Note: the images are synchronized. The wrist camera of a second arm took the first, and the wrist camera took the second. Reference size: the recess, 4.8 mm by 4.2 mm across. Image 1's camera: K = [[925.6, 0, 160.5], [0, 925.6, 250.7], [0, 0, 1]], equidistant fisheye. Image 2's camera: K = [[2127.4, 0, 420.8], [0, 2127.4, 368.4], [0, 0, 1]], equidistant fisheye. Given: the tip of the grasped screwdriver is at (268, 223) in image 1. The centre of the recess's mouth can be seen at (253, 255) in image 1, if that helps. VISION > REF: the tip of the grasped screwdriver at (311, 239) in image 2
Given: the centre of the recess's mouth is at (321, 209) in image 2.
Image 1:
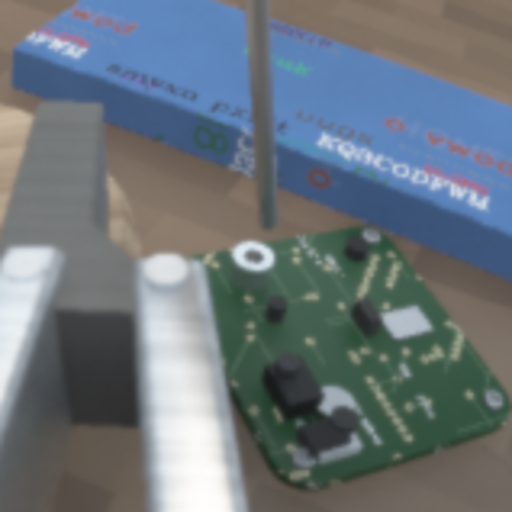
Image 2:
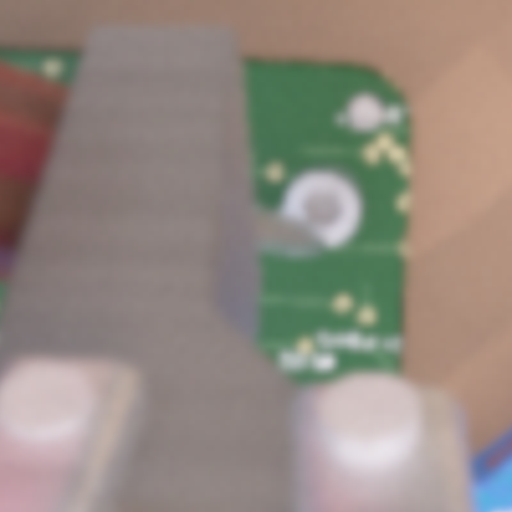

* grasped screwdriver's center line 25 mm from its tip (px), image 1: (264, 137)
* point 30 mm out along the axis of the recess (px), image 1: (280, 141)
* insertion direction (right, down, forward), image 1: [-0.11, 0.74, 0.66]
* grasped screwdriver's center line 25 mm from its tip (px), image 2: (270, 231)
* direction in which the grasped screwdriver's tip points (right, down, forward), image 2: [0.12, -0.03, 0.99]
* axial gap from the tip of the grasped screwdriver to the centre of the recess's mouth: 8.8 mm
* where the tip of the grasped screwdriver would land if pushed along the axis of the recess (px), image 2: (320, 222)
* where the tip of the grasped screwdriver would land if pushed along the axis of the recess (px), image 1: (260, 255)
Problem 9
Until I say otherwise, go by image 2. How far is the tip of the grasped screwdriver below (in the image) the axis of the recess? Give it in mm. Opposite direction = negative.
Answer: 1.6
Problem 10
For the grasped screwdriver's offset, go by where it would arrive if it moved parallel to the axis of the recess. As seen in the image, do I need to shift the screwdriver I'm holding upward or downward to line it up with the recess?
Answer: upward
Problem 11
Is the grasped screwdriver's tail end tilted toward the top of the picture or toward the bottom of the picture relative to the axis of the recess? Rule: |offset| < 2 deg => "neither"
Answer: up
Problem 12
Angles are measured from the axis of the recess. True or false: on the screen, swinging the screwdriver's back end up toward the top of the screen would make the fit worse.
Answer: True
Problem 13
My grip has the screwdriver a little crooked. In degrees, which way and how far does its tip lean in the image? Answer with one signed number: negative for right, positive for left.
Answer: -3°
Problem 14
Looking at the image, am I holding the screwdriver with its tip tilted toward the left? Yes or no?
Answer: No
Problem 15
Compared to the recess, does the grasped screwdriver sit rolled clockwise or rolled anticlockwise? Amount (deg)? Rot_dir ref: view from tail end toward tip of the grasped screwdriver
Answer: Hard to tell from this view: somewhere between 19 deg clockwise and 15 deg anticlockwise. A closer look or another angle would help.
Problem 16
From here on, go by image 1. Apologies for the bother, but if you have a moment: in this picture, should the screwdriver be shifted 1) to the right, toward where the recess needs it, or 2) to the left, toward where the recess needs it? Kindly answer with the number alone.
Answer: 2
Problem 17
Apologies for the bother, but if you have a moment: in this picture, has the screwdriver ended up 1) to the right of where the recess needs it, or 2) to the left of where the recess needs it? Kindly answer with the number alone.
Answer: 1
